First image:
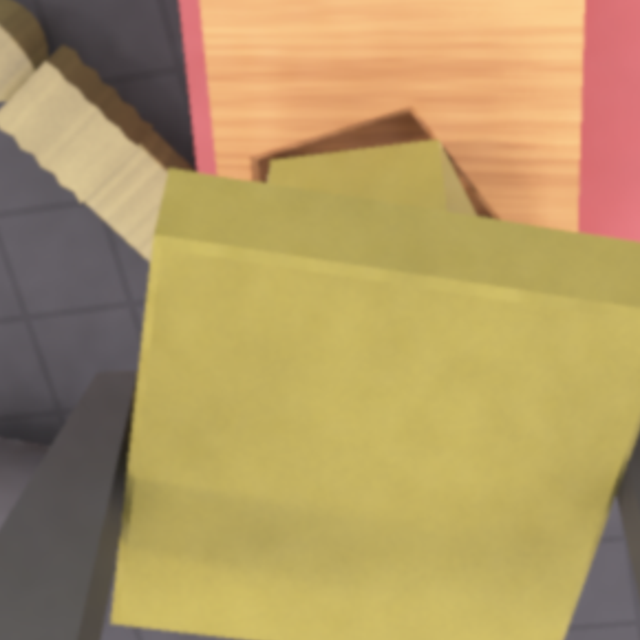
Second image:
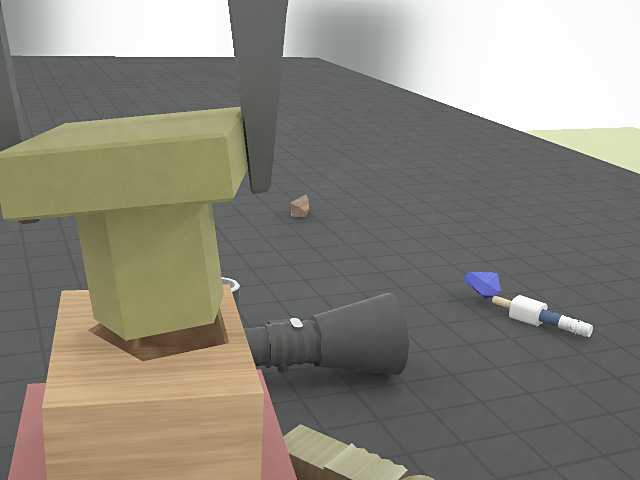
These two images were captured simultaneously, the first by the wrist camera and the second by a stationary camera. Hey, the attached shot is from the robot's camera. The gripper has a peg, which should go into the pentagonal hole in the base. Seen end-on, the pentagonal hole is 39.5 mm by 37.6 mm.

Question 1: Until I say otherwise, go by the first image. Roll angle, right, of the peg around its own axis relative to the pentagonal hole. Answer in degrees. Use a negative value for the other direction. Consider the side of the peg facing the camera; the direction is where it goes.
13
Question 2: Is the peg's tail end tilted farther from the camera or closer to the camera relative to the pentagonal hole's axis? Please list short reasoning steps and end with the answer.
If it were straight, the peg would be seen about 26° from end-on
It's seen about 30° from end-on
Its tail end leans 30 - 26 = 4° farther from the camera, so its leading end points closer to the camera
Answer: Farther
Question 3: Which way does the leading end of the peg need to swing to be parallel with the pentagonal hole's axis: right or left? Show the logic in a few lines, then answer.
Leading end at (370,249)
50 mm back along its center line: (374,459)
If it were straight, that would be at (318,426)
The difference has a component of 63.4 px right
At about 8.33 px/mm, that's 63.4 / 8.33 = 7.6 mm
Its tail end leans asin(7.6 / 50) = 9° that way, so its leading end points left
Answer: Right
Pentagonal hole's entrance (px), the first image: (371,237)
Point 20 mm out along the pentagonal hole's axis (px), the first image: (353,296)
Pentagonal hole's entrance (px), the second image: (164,326)
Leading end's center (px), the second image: (162,312)
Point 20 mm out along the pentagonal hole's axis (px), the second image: (163,263)
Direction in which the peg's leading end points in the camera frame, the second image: [0.09, 0.96, 0.27]
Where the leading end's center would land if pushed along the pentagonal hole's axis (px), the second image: (163,326)
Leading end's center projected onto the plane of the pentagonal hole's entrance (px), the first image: (373,237)
